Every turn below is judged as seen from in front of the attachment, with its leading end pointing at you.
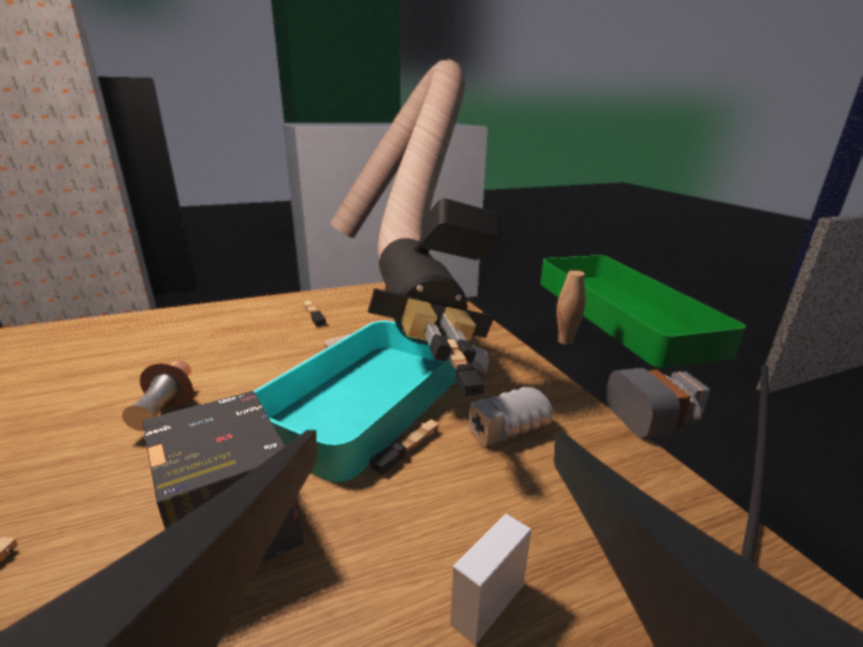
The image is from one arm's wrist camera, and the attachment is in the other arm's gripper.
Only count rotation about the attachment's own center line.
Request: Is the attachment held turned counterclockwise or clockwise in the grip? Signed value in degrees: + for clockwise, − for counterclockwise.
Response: -17

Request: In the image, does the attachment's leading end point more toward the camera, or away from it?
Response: Toward
